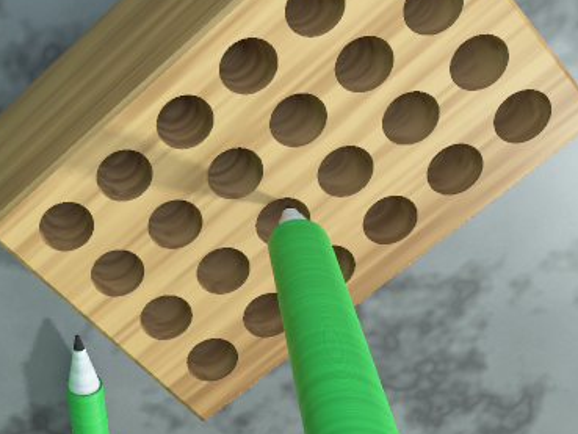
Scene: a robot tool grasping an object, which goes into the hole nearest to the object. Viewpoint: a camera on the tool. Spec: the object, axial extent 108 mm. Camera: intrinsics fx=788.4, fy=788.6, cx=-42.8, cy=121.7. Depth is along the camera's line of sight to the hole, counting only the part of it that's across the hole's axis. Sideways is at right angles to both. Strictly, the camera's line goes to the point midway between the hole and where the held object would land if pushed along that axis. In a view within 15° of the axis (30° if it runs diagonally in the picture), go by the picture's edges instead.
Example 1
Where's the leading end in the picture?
(288, 206)
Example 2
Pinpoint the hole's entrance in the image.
(283, 222)
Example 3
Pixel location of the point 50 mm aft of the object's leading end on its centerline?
(318, 317)
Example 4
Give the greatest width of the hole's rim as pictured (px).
57 px
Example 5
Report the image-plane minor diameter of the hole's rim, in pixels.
47 px
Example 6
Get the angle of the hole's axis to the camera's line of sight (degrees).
36°
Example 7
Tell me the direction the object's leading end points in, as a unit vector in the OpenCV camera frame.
[0.27, -0.32, 0.91]
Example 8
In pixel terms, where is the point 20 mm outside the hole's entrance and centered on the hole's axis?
(319, 263)
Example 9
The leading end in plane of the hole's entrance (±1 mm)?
yes
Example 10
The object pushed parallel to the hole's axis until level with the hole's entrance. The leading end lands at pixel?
(287, 205)
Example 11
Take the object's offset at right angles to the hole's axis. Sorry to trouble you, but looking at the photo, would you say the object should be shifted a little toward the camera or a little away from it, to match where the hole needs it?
away
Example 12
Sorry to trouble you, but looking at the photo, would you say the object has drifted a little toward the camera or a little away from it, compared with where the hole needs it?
toward
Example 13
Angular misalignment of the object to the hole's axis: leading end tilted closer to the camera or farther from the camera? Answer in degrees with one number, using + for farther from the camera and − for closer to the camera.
12
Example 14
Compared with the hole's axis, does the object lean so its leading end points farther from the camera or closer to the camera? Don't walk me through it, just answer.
farther
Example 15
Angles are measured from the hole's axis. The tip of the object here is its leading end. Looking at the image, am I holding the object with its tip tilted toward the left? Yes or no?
No
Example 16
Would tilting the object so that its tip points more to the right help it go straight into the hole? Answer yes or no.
no
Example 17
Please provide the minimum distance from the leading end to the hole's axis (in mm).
4.6 mm
